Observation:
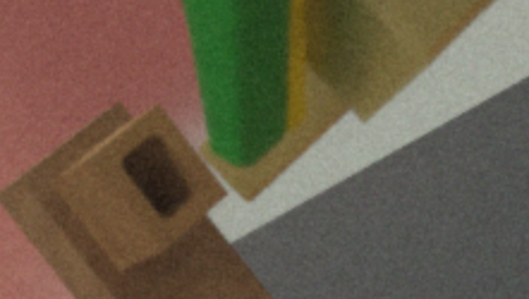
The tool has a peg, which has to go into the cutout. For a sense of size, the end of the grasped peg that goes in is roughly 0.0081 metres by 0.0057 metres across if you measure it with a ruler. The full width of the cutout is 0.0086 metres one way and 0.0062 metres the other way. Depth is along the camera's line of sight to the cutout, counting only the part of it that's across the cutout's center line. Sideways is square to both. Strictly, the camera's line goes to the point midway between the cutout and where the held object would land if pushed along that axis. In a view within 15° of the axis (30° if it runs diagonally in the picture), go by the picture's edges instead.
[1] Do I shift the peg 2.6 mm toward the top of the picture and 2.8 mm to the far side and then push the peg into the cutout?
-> No. That move goes the wrong way. Swing the peg's rear end 9° toward the bottom of the picture, pivoting on its tip. Shift the peg 2.6 mm toward the top of the picture and 2.8 mm to the near side. Then guide it straight in.
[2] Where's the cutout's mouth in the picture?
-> [160, 176]
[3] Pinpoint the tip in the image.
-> [238, 161]
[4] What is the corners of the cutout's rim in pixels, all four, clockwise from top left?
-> [117, 162], [156, 130], [203, 189], [164, 222]
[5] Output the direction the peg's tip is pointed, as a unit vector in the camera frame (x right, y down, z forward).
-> [-0.39, 0.41, 0.83]
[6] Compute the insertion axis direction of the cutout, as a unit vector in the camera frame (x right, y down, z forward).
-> [-0.48, 0.28, 0.83]
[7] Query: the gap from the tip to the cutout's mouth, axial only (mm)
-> 12.4
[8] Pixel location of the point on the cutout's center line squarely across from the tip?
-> [206, 151]
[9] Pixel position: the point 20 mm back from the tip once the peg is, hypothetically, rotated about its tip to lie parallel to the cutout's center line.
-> [328, 115]
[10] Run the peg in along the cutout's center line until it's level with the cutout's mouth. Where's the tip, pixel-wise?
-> [191, 186]
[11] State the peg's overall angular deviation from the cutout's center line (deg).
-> 9
